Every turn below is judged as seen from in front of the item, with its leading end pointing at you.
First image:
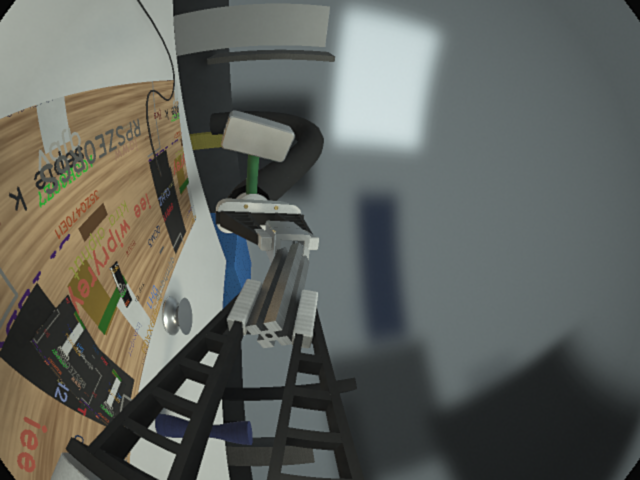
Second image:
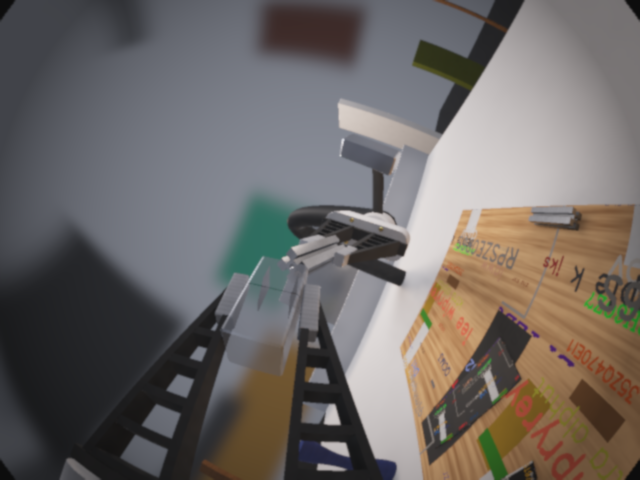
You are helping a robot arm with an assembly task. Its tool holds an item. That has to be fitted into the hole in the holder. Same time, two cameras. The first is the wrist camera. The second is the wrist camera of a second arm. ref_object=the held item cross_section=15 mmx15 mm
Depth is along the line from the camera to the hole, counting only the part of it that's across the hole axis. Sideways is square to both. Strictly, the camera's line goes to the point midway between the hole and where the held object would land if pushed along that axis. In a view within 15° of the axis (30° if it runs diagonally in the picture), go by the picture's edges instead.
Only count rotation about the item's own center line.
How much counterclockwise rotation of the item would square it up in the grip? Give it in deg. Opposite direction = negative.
31.4
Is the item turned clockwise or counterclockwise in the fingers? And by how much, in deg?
31.4° clockwise
